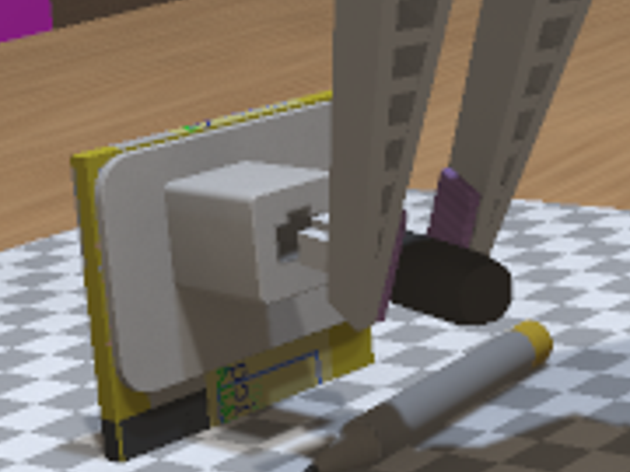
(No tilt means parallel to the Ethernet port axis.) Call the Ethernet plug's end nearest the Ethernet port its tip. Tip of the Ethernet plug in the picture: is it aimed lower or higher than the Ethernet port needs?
higher
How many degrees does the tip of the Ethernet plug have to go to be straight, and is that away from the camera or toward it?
7°, toward the camera
